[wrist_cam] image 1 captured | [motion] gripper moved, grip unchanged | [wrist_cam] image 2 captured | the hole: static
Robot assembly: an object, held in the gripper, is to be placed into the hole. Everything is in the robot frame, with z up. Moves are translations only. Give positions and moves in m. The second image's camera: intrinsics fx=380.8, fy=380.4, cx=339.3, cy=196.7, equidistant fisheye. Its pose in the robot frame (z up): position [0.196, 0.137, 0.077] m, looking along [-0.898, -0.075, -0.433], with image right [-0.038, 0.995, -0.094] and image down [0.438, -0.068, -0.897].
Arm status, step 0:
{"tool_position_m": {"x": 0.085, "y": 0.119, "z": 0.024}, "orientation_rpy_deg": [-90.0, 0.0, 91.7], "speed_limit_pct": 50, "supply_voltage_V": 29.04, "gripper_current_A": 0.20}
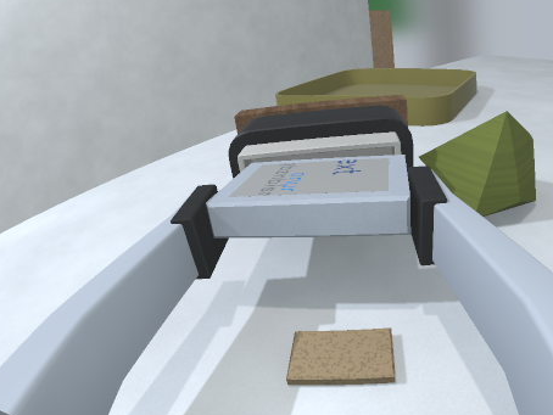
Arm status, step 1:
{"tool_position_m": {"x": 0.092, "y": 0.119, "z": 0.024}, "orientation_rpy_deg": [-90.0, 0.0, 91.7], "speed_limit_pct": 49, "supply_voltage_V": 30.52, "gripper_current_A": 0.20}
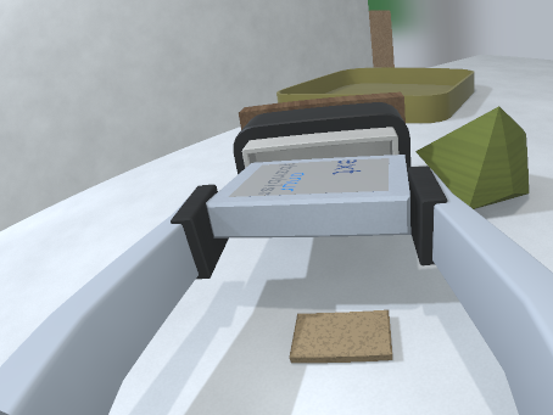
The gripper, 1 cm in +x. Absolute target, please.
{"x": 0.102, "y": 0.119, "z": 0.024}

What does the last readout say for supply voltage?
30.52 V

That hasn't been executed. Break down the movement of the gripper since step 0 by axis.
{"x": 0.007, "y": 0.000, "z": 0.000}
